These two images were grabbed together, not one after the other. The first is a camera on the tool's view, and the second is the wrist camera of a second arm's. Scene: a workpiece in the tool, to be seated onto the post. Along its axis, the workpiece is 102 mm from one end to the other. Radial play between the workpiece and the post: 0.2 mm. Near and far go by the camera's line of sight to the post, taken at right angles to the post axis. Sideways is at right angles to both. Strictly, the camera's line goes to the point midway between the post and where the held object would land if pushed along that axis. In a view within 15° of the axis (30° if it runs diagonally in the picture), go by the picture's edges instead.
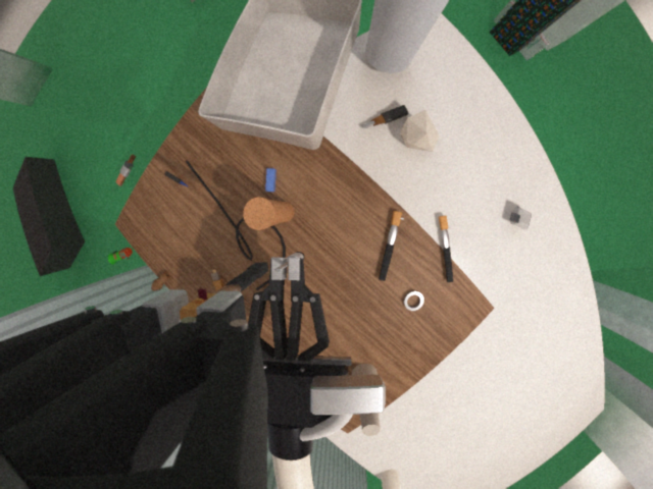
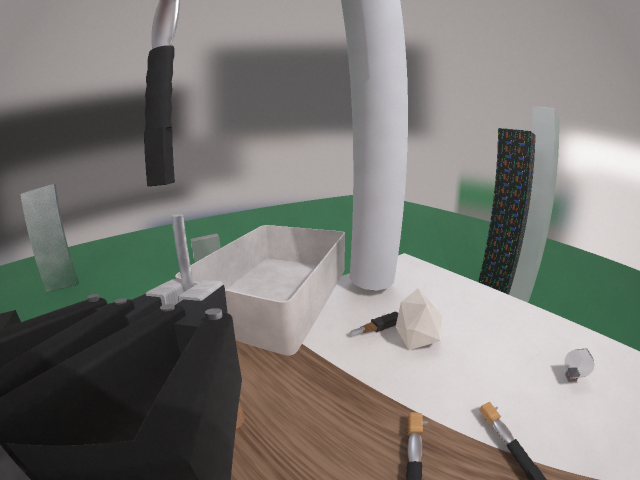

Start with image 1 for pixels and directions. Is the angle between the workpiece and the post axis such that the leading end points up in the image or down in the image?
up
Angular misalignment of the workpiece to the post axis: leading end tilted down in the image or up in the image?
up
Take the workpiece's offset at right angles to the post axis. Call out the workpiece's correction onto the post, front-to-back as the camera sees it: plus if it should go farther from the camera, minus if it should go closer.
-6 mm
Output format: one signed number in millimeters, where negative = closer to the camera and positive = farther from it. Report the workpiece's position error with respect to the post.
6
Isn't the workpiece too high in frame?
Yes
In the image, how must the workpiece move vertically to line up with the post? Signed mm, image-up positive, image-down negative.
-8 mm
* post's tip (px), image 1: (277, 269)
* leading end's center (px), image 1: (262, 266)
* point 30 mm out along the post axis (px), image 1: (266, 276)
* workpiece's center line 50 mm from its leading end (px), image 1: (238, 284)
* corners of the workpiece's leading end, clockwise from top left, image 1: (255, 262), (267, 262), (268, 271), (256, 271)
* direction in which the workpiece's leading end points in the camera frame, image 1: [0.04, -0.12, 0.99]
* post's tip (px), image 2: (177, 214)
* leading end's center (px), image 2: (161, 184)
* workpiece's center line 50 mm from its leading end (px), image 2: (160, 59)
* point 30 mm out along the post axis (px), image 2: (172, 131)
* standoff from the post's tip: 11 mm
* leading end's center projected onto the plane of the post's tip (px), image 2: (163, 213)
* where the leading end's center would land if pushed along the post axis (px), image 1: (266, 264)
